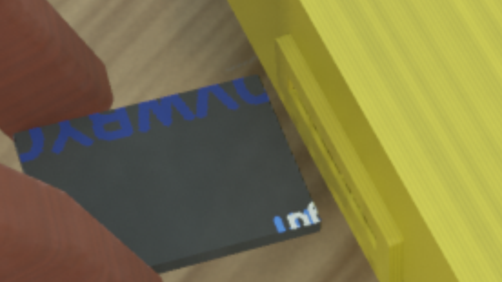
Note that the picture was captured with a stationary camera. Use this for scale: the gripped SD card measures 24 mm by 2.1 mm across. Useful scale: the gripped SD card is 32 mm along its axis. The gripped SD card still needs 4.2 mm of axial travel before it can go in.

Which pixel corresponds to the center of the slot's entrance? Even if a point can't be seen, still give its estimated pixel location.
x=330, y=161
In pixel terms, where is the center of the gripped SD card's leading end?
x=289, y=150
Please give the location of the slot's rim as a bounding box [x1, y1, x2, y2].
[289, 79, 373, 245]
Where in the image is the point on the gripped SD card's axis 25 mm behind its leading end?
x=93, y=200
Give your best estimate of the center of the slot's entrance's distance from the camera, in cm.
26.5 cm
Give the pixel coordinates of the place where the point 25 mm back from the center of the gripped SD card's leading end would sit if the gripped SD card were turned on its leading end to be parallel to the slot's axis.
x=101, y=227
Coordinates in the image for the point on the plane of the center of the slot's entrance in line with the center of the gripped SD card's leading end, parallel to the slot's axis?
x=320, y=137
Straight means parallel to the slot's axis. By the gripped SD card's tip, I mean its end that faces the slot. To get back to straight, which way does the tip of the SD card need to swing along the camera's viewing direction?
Toward the camera
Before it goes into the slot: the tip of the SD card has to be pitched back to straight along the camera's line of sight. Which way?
Toward the lens
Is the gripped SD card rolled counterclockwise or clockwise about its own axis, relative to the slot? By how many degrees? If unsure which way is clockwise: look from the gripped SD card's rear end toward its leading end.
Counterclockwise, 4 deg
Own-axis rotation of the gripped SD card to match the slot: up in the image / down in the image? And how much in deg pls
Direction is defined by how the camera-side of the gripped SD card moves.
Down, 4 deg
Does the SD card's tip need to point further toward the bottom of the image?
No
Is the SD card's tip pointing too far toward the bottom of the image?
Yes
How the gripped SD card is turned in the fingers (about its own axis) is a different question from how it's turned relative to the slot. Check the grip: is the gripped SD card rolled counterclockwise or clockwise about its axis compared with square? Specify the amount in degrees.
Counterclockwise, 1 deg
